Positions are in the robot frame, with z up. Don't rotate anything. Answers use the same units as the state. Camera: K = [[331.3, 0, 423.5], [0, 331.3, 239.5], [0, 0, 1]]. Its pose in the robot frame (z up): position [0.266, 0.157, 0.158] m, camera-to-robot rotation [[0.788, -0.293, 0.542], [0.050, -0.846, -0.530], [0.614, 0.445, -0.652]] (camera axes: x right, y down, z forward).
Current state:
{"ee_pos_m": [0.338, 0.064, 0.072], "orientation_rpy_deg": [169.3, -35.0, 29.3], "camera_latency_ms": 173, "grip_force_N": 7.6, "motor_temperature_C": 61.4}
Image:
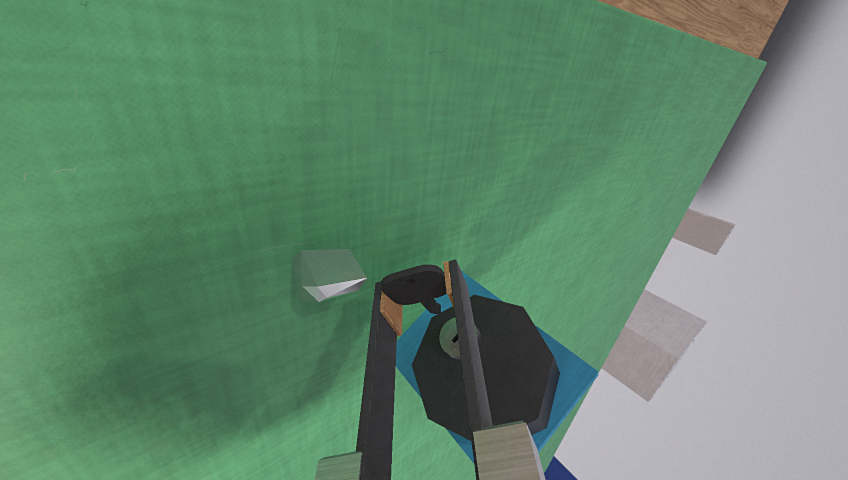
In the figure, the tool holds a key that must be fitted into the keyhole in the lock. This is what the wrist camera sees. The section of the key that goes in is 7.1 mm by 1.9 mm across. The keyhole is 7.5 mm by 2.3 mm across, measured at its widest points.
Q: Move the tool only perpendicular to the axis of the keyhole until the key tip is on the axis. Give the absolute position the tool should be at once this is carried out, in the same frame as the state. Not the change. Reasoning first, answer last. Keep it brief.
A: Now at [0.338, 0.064, 0.072]
Move by [-0.002, -0.001, 0.009]
x: 0.338 - 0.002 = 0.336
y: 0.064 - 0.001 = 0.063
z: 0.072 + 0.009 = 0.081
Final answer: [0.336, 0.063, 0.081]
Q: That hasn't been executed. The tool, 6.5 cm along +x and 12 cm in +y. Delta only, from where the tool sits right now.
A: [0.065, 0.120, 0.000]
